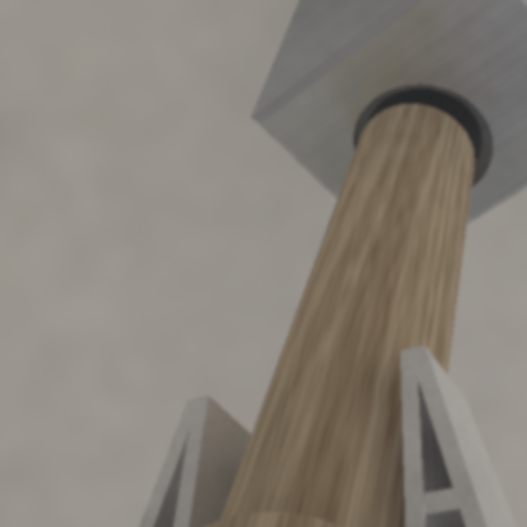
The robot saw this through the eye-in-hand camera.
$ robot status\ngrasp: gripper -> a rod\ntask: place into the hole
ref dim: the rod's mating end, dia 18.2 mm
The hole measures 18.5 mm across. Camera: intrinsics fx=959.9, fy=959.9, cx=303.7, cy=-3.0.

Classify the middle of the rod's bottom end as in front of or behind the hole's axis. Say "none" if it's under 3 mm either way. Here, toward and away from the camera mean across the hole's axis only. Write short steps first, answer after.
Tip at (415, 156), hole at (422, 144)
Gap along the axis ≈ 1.1 mm
Pushed straight in, it lands at (416, 152)
Its miss has a component of 8.5 px away from the viewer
Scale that way ≈ 5.32 px/mm
Offset = 8.5 / 5.32 = 1.6 mm
Answer: none

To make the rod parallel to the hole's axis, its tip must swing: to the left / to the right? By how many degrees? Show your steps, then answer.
Tip at (415, 156)
50 mm back along its center line: (360, 380)
If it were straight, that would be at (384, 415)
The difference has a component of 27.2 px to the left
At about 9.21 px/mm, that's 27.2 / 9.21 = 3.0 mm
Its rear end leans asin(3.0 / 50) = 3° that way, so its tip points to the right
Answer: left, 3°

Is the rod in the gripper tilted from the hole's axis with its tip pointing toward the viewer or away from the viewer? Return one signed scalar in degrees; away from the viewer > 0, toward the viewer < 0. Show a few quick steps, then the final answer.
If it were straight, the rod would be seen about 35° from end-on
It's seen about 30° from end-on
Its rear end leans 35 - 30 = 5° toward the viewer, so its tip points away from the viewer
Answer: 5

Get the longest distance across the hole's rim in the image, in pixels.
119 px

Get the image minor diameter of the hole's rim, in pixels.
98 px

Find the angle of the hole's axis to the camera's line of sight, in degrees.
34°
